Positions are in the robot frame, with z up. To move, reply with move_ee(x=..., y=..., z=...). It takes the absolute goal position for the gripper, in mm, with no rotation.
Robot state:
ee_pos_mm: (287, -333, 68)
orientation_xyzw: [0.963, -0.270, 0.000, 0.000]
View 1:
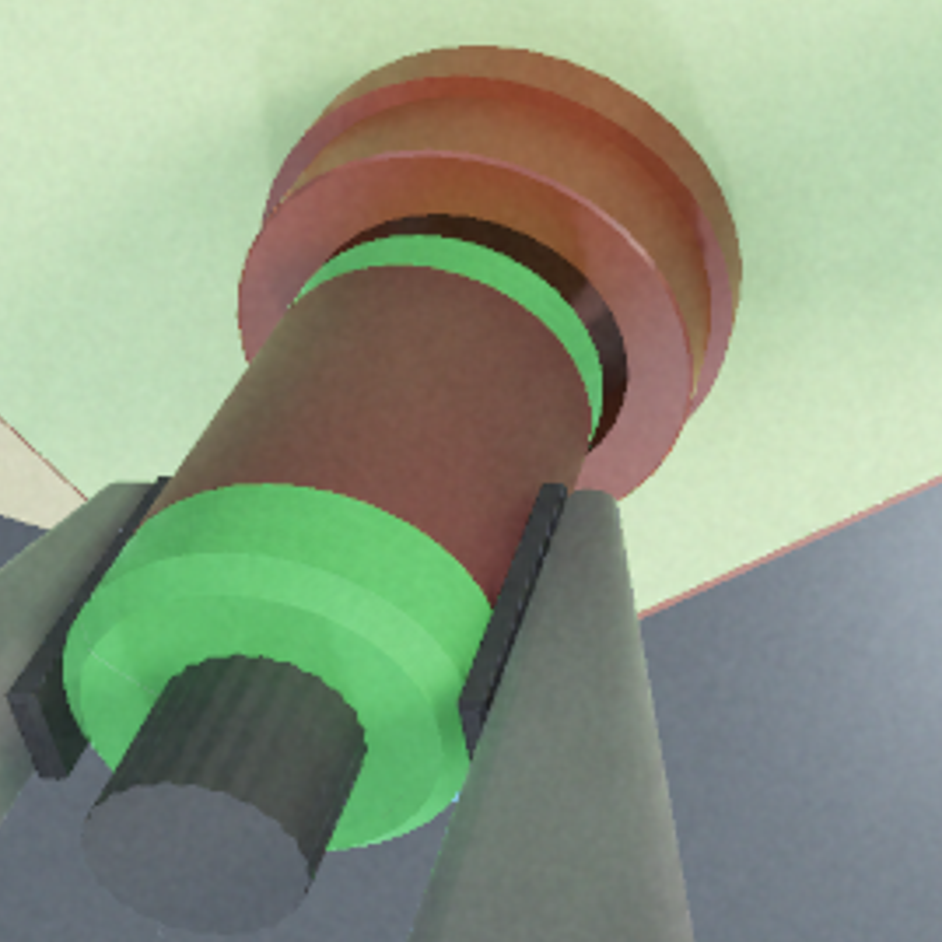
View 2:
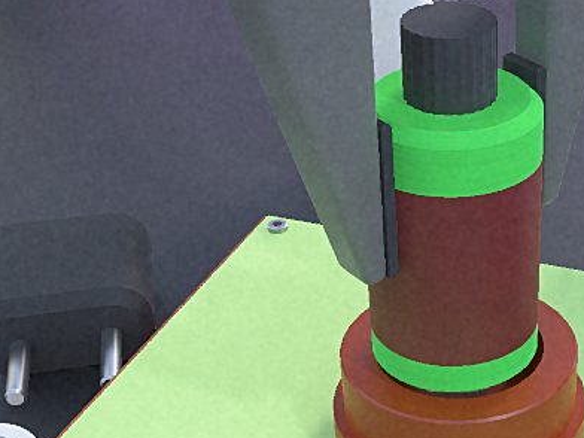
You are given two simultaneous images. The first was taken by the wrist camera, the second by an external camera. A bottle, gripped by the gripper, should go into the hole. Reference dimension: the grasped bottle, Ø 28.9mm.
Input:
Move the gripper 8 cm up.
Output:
move_ee(x=287, y=-333, z=148)

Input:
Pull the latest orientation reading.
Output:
[0.963, -0.270, 0.000, 0.000]
